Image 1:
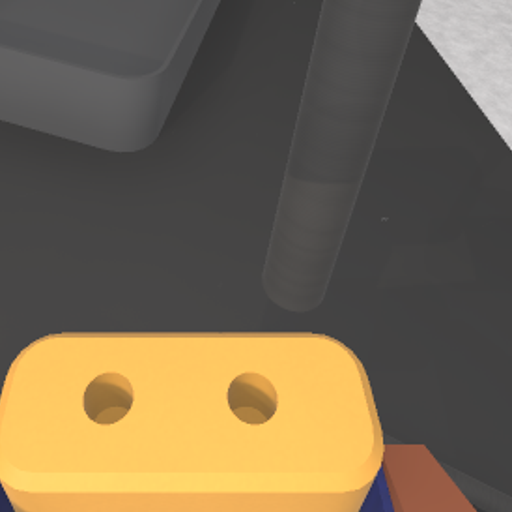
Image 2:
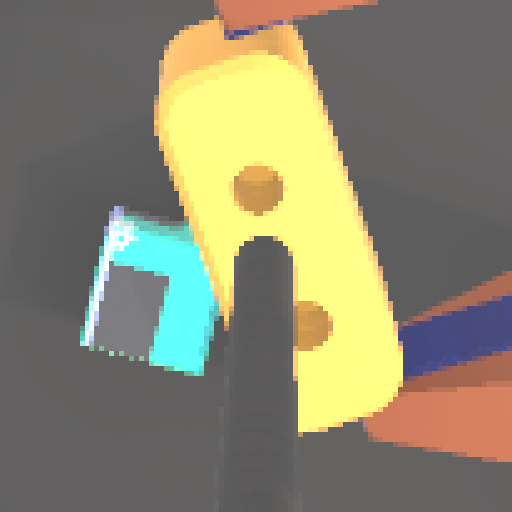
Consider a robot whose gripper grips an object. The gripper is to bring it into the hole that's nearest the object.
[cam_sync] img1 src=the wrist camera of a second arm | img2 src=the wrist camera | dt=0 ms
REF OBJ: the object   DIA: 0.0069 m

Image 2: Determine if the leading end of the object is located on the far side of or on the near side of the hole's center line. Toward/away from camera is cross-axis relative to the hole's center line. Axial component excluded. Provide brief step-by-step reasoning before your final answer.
Image 2: tip at (264, 264), hole at (257, 189)
Image 1: tip at (293, 283), hole at (252, 397)
Let g be the gap along the axis, d the offset away from image 2's camera, and s the offset to the right in image 2
s ≈ 0.2 mm
In image 2 it looks 8.2 mm out along the axis: 0.39 g + 0.92 d = 8.2
In image 1 it looks 11.7 mm out along the axis: 0.44 g + 0.03 d - 0.9 s = 11.7
Solving: g = 27.2 mm, d = -2.6 mm
Answer: Near side

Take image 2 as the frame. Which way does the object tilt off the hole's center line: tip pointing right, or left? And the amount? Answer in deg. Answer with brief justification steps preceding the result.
Tip at (264, 264)
30 mm back along its center line: (260, 394)
If it were straight, that would be at (273, 411)
The difference has a component of 12.2 px left
At about 10.71 px/mm, that's 12.2 / 10.71 = 1.1 mm
Its rear end leans asin(1.1 / 30) = 2° that way, so its tip points right
Answer: 2° right

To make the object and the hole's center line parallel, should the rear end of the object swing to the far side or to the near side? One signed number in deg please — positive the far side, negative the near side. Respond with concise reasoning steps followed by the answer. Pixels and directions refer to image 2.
If it were straight, the object would be seen about 26° from end-on
It's seen about 22° from end-on
Its rear end leans 26 - 22 = 4° to the near side, so its tip points to the far side
Answer: 4
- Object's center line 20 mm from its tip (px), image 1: (331, 143)
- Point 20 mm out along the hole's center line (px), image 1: (264, 315)
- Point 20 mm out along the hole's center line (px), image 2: (262, 257)
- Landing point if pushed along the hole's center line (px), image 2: (258, 169)
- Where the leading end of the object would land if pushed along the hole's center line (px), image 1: (271, 404)

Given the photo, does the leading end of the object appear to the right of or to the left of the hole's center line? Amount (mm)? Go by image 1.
2.7 mm right

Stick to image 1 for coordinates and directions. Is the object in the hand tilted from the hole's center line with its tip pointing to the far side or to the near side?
Near side
